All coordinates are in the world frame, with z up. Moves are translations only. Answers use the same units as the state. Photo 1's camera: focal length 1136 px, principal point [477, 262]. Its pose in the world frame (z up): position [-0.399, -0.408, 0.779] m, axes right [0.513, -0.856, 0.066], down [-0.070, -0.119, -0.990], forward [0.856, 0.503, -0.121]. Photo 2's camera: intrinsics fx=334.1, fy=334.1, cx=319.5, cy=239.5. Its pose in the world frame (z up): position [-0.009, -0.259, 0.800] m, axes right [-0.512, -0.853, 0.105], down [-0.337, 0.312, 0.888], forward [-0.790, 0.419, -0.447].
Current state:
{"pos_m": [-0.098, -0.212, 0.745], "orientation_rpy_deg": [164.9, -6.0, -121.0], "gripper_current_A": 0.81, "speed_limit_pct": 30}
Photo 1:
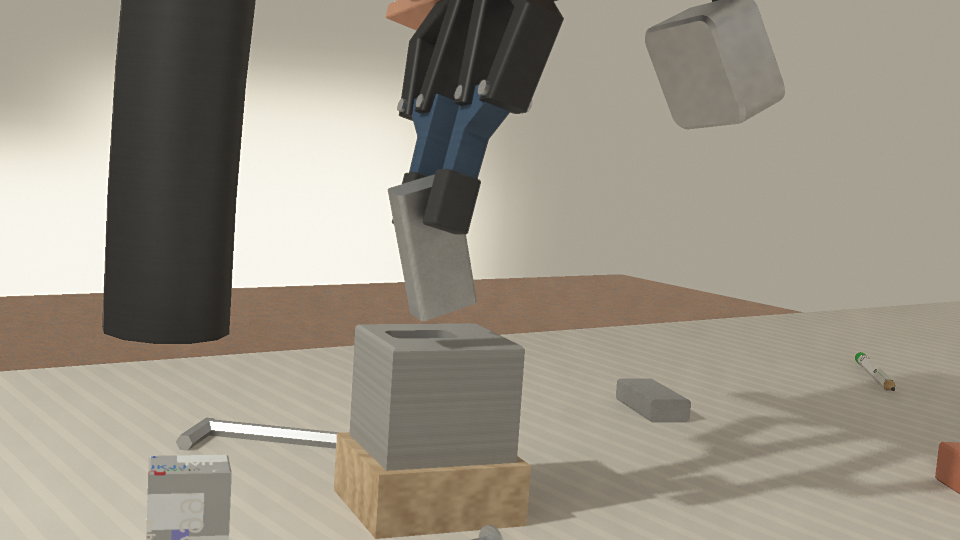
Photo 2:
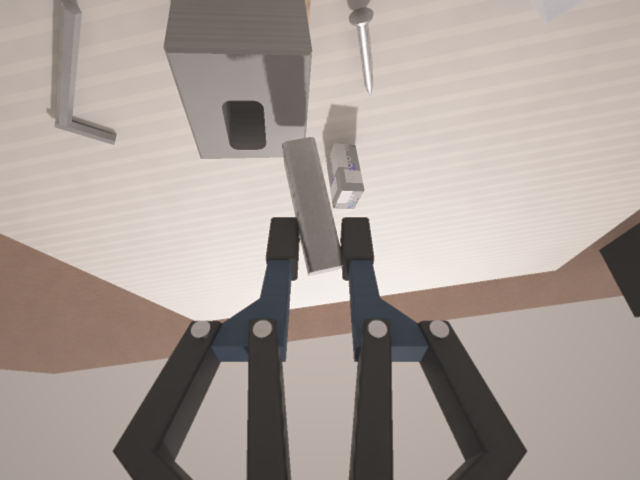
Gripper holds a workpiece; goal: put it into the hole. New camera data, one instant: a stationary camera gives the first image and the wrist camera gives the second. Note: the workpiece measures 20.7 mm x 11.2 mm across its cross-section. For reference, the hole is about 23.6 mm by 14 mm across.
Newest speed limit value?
30%
